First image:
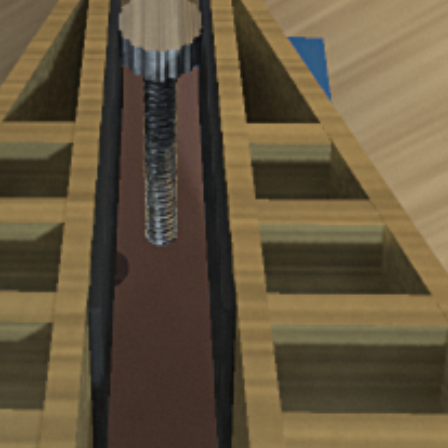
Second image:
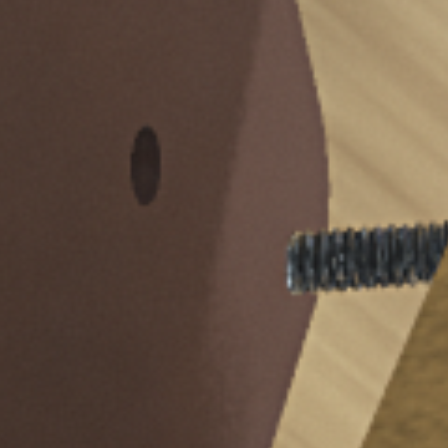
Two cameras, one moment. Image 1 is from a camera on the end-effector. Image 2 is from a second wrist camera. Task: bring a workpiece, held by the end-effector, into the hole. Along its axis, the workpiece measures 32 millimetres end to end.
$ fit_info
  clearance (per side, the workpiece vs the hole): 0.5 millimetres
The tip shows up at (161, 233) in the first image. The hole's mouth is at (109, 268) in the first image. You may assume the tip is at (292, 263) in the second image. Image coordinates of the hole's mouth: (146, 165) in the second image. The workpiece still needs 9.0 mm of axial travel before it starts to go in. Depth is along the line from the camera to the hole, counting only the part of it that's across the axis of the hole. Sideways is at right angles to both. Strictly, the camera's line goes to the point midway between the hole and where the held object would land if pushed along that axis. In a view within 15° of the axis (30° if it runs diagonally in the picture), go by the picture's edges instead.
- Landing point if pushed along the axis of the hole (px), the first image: (164, 286)
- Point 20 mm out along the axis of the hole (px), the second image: (441, 131)
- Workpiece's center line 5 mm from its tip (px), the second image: (367, 257)
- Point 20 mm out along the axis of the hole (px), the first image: (98, 147)
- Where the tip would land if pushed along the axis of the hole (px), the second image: (161, 277)
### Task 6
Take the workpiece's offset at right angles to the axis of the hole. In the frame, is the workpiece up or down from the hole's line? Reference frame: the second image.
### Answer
It's down from the line in the frame.
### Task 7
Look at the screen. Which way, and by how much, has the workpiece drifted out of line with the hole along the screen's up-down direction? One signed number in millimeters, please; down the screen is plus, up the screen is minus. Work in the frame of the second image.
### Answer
+7 mm
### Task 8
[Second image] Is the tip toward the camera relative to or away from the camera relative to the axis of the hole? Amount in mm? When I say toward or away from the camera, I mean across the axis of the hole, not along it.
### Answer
Away, 3 mm
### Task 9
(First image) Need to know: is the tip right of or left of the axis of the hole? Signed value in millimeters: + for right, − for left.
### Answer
7
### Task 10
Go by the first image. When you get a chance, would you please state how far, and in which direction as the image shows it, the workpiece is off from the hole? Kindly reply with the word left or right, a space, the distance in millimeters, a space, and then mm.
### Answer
right 7 mm
